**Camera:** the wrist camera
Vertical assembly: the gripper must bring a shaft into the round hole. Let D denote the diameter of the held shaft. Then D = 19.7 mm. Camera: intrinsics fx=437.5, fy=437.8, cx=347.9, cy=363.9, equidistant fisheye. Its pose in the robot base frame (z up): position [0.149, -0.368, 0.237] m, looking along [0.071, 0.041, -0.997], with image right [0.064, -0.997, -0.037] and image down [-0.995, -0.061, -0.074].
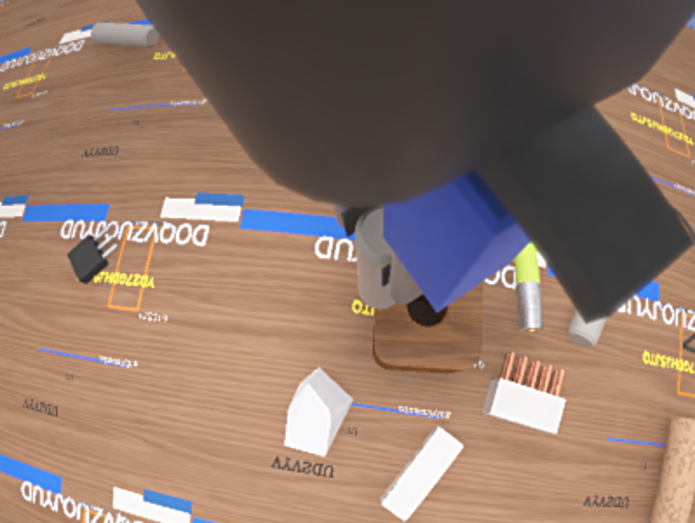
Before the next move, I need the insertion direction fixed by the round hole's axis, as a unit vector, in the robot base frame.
[0.00, 0.00, -1.00]
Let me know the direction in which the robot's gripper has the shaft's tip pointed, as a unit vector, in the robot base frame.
[0.00, 0.00, -1.00]
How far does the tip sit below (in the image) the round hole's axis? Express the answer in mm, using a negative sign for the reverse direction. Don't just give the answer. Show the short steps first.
Tip at [379, 288], round hole at [427, 305]
Gap along the axis ≈ 12.0 mm
Pushed straight in, it lands at [379, 295]
Its miss has a component of 10.6 px toward the top of the picture
Scale that way ≈ 2.01 px/mm
Offset = 10.6 / 2.01 = 5.3 mm
=> -5.3
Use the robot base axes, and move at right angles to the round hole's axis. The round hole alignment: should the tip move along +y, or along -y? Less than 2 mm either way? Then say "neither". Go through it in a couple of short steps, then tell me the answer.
Move right ≈ 23.6 mm, along [0.06, -1.00, 0.00]
Move toward the bottom of the picture ≈ 5.2 mm, along [-1.00, -0.06, 0.00]
y: 23.6 × -1.0 + 5.2 × -0.06 = -23.9 mm
=> -y
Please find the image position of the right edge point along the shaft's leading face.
[396, 289]
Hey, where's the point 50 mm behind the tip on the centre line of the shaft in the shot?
[384, 254]
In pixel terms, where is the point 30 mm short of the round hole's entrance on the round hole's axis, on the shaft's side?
[437, 291]
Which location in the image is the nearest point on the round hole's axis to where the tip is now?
[431, 300]
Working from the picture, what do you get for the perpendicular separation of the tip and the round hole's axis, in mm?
24.2 mm
